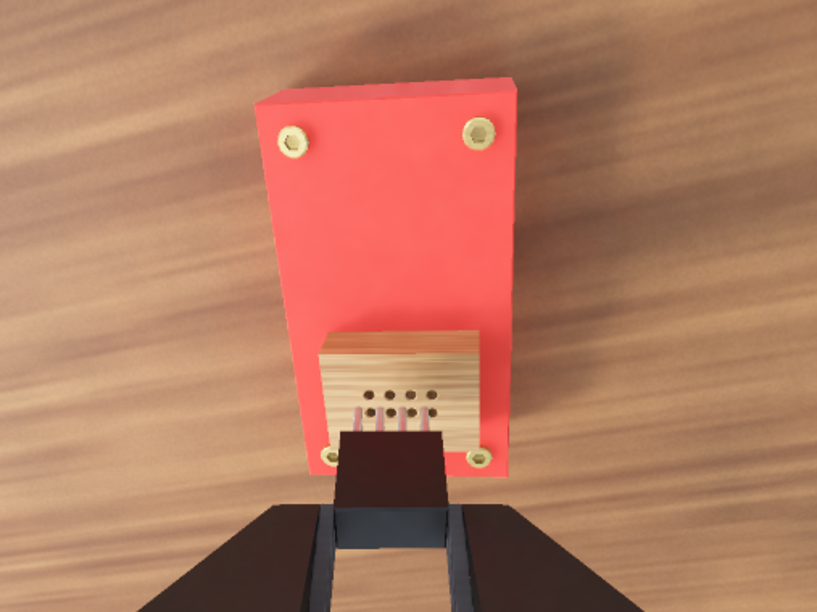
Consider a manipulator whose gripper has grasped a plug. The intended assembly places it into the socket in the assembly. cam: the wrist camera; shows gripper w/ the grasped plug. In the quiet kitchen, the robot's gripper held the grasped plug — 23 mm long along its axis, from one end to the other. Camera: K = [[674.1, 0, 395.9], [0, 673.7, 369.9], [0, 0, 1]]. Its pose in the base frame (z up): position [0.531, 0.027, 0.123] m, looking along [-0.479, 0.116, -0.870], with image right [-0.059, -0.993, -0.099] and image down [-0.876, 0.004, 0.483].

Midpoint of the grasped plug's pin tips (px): (391, 418)
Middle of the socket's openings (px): (401, 404)
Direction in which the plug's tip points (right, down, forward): [-0.01, -0.58, 0.81]
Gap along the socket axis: 5.3 mm
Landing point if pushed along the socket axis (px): (394, 400)
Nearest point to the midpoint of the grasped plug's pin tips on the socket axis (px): (398, 421)
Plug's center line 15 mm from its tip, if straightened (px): (379, 476)

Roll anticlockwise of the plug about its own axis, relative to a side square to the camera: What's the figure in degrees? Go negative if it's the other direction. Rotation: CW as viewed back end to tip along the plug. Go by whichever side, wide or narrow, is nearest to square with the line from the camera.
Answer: 0

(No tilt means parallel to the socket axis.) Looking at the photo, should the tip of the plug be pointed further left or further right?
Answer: It should be pointed further right.

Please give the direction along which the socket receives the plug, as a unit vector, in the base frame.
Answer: [0.00, 0.00, -1.00]

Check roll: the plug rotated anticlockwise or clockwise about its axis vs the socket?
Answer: Clockwise

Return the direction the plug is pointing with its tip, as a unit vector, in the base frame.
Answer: [0.12, 0.10, -0.99]

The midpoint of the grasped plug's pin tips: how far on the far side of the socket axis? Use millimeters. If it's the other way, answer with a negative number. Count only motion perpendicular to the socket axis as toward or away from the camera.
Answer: -0.5

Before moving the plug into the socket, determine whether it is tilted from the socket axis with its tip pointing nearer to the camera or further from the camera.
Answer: Nearer

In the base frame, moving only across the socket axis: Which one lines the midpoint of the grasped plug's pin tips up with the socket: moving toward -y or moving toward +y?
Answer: -y
